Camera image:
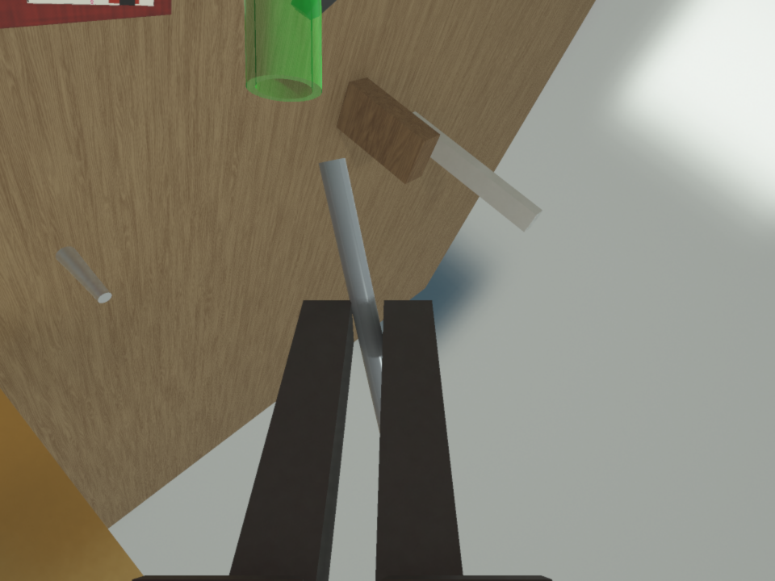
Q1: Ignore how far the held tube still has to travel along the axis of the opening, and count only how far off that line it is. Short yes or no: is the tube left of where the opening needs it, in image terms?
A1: No
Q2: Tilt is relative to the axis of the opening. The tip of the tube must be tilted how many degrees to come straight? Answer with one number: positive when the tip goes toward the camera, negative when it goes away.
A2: -10°
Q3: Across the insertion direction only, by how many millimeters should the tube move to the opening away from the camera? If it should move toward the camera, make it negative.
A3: -36 mm
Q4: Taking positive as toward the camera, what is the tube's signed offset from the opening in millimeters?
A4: -36 mm
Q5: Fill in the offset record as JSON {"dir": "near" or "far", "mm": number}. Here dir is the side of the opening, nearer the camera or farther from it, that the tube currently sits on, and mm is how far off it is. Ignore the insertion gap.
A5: {"dir": "far", "mm": 36}
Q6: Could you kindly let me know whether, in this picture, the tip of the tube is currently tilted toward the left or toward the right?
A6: The tip is tilted toward the left.
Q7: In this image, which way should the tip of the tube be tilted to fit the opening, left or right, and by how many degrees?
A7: Right, 13 degrees
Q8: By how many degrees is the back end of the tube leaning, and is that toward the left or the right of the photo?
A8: 13°, toward the right.
